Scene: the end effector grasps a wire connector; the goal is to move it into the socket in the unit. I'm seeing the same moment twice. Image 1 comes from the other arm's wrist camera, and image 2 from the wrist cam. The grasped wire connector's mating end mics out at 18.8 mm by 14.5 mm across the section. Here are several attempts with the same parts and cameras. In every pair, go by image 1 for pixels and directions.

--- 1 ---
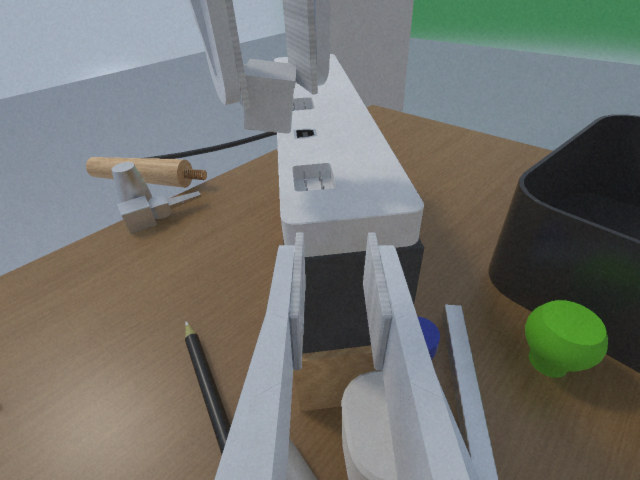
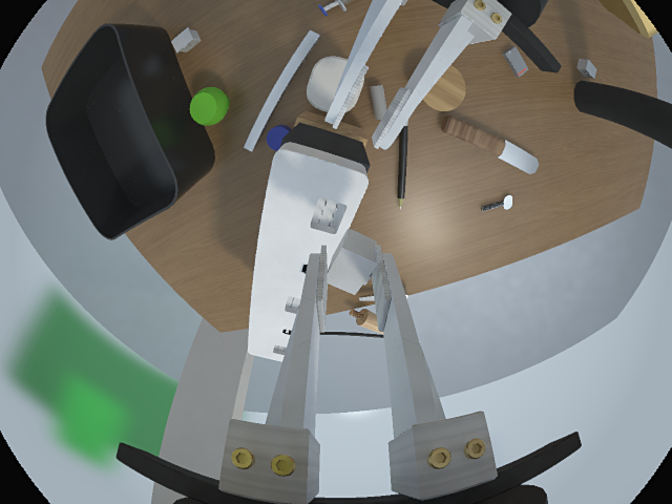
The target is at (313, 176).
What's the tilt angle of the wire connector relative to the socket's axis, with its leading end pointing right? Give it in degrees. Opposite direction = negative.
-9.4

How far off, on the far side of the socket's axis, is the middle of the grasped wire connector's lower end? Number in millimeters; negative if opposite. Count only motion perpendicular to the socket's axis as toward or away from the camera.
-0.8

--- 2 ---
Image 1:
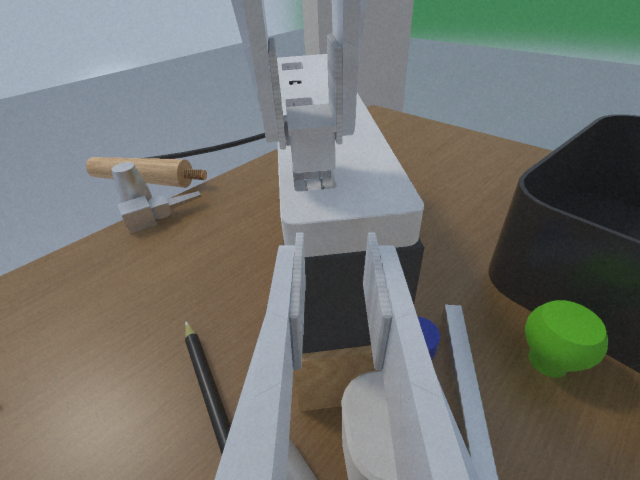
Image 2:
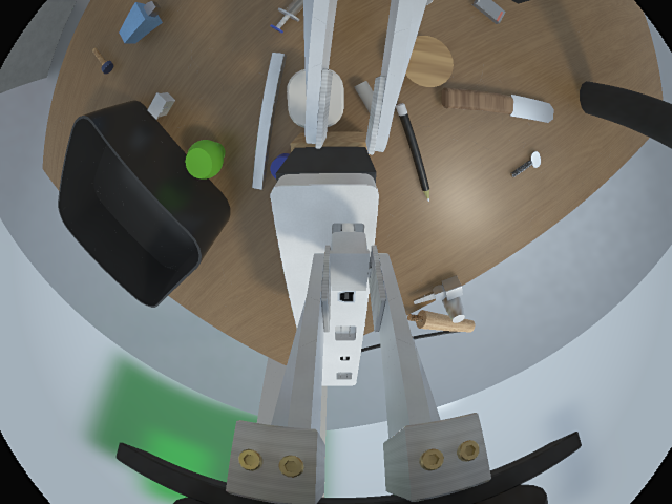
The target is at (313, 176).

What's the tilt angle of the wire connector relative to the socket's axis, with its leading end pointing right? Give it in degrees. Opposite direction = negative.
0.0

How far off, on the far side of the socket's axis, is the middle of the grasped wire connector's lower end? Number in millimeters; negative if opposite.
0.0

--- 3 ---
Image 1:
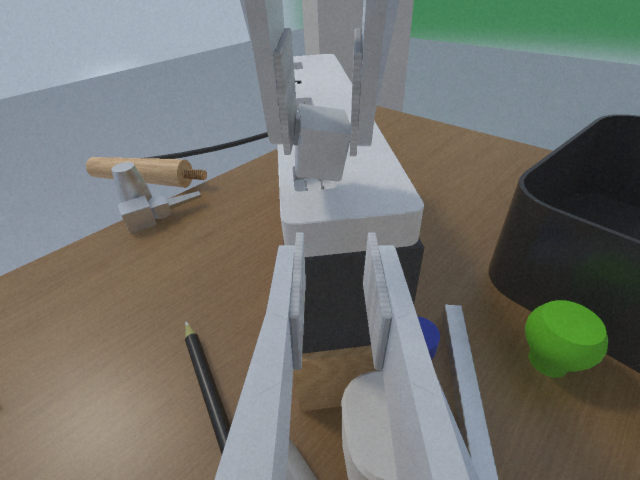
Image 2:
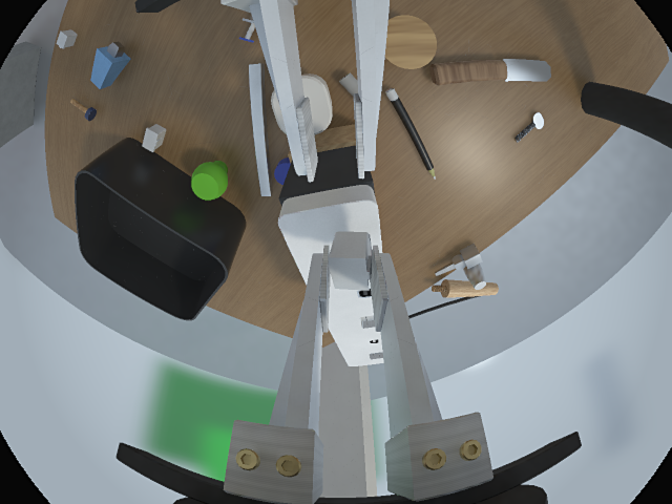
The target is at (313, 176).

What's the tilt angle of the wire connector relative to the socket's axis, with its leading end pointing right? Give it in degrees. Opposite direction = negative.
-11.9

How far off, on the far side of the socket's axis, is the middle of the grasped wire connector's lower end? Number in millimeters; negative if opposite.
-11.4

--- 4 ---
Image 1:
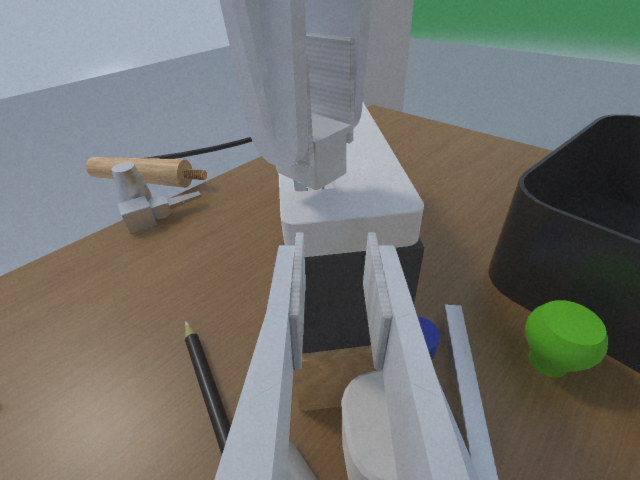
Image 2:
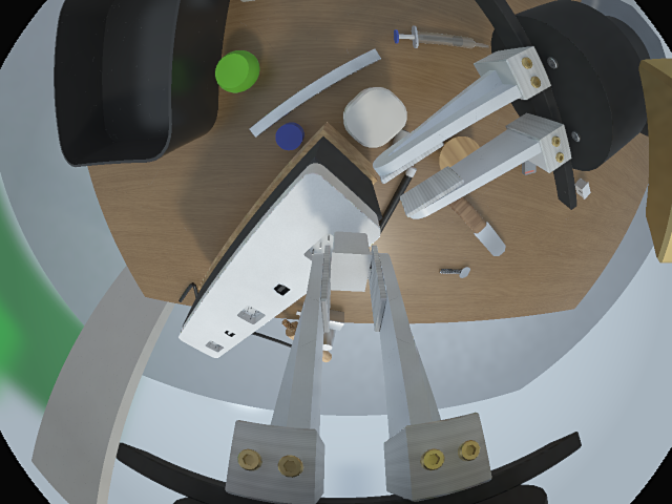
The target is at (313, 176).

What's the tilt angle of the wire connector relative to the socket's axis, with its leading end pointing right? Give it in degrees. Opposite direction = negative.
0.0

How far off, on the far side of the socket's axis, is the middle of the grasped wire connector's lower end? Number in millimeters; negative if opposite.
-14.4
